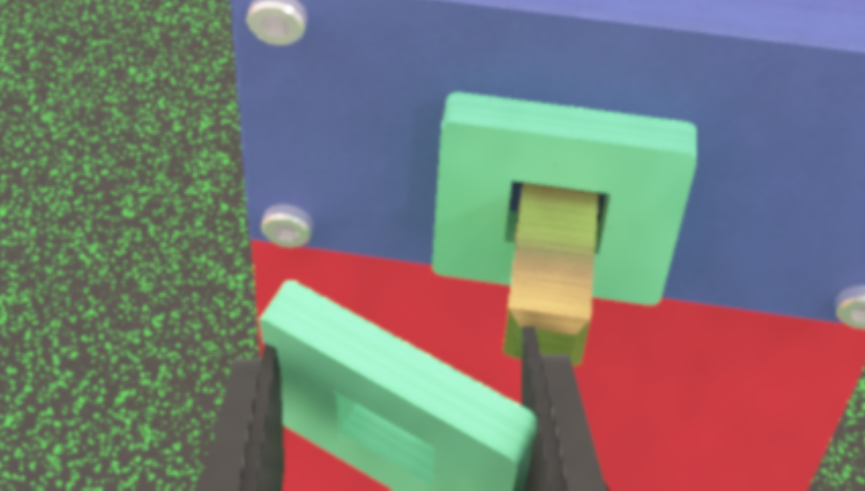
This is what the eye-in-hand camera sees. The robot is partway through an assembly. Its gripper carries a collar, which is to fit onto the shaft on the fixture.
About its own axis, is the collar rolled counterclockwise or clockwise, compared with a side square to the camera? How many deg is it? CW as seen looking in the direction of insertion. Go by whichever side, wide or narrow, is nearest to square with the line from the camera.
10.5° counterclockwise
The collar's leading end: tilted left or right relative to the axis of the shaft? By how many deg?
21.1° right
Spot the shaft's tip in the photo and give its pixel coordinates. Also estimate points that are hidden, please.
(544, 346)
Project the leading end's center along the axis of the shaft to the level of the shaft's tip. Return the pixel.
(421, 327)
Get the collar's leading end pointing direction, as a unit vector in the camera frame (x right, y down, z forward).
[0.50, -0.68, 0.53]
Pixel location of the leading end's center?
(408, 399)
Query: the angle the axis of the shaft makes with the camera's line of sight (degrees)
56.1
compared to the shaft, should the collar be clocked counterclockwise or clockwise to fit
counterclockwise
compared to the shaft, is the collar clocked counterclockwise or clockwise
clockwise
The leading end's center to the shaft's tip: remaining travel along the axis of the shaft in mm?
8.7 mm
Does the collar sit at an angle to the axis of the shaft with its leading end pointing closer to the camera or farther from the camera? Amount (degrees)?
10.1° closer
